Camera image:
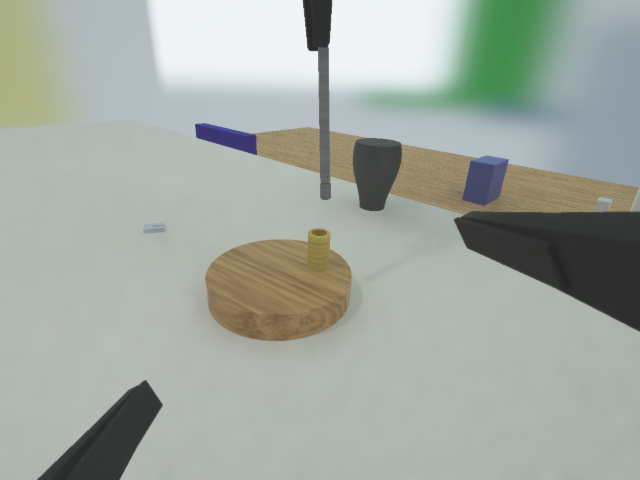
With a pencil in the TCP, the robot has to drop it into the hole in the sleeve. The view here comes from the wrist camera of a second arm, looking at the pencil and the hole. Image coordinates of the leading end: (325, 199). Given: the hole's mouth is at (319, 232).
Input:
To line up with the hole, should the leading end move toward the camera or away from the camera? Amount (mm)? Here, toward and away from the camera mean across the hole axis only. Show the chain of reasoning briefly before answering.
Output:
Leading end at (325, 199), hole at (319, 232)
Gap along the axis ≈ 27.0 mm
Pushed straight in, it lands at (323, 234)
Its miss has a component of 1.5 px toward the camera
Scale that way ≈ 0.57 px/mm
Offset = 1.5 / 0.57 = 2.6 mm
Answer: away, 2.6 mm
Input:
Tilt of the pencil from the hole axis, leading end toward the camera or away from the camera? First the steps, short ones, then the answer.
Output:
If it were straight, the pencil would be seen about 71° from end-on
It's seen about 81° from end-on
Its top leans 81 - 71 = 10° away from the camera, so its leading end points toward the camera
Answer: toward
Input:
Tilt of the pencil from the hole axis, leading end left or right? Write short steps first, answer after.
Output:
Leading end at (325, 199)
50 mm back along its center line: (324, 124)
If it were straight, that would be at (329, 125)
The difference has a component of 4.6 px left
At about 1.53 px/mm, that's 4.6 / 1.53 = 3.0 mm
Its top leans asin(3.0 / 50) = 3° that way, so its leading end points right
Answer: right
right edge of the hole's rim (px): (327, 232)
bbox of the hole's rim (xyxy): [311, 229, 327, 235]
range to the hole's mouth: 26.6 cm
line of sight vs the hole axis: 66 degrees
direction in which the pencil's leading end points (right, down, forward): [0.02, 0.97, 0.25]
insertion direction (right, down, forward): [-0.04, 0.91, 0.42]
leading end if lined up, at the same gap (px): (320, 197)
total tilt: 11 degrees
